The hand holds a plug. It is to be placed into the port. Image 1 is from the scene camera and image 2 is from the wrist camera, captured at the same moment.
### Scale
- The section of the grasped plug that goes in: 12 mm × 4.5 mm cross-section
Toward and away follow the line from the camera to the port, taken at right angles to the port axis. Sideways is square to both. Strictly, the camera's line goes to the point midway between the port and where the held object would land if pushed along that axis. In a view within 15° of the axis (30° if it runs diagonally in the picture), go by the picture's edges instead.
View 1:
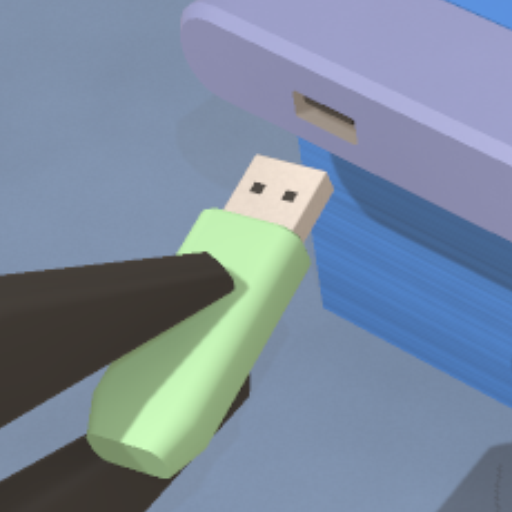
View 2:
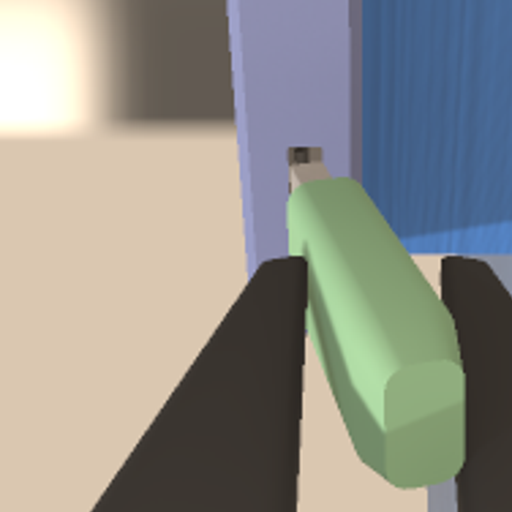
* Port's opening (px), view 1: x=324, y=117
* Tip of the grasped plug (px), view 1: x=295, y=171
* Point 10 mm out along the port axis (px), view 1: x=278, y=152
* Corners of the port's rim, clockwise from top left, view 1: x=292, y=89, x=354, y=119, x=357, y=146, x=296, y=116
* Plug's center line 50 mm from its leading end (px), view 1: x=130, y=453
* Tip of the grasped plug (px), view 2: x=308, y=204
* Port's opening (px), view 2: x=305, y=182
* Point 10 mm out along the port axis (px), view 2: x=302, y=224
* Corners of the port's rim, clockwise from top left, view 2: x=287, y=146, x=322, y=146, x=323, y=216, x=290, y=216
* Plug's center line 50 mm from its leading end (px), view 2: x=423, y=422
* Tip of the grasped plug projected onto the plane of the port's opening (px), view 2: x=311, y=159
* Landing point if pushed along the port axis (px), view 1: x=346, y=132
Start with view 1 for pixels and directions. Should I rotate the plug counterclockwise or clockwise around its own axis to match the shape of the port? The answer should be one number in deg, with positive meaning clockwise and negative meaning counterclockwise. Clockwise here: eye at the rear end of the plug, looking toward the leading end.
0
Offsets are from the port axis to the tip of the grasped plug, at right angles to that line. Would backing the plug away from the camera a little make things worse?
No
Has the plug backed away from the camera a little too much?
No
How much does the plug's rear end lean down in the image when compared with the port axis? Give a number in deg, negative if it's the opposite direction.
20
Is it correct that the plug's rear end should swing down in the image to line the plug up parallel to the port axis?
No
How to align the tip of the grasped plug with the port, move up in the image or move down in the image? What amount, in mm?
Up, 3.6 mm
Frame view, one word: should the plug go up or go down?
up
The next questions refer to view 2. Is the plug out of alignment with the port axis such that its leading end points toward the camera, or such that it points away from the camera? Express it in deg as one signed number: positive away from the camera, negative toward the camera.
15
